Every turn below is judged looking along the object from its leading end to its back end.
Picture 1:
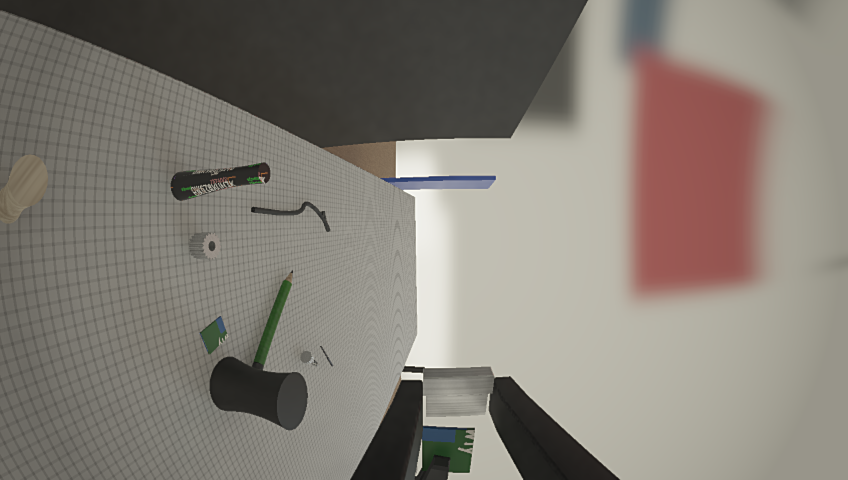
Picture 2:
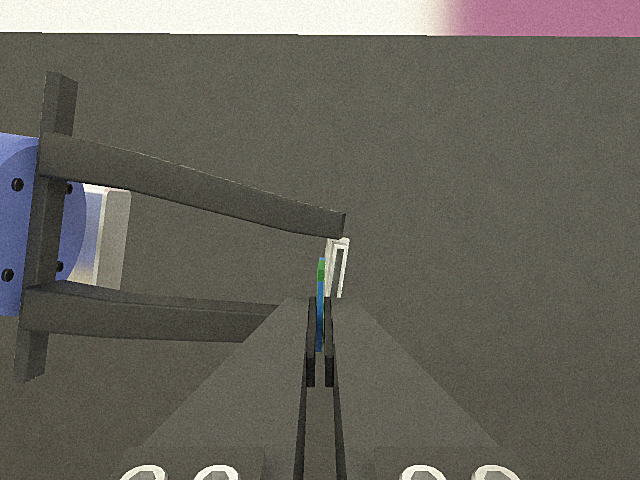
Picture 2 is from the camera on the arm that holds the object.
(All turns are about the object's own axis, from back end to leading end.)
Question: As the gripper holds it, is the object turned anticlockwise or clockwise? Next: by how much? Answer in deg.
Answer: 2° anticlockwise
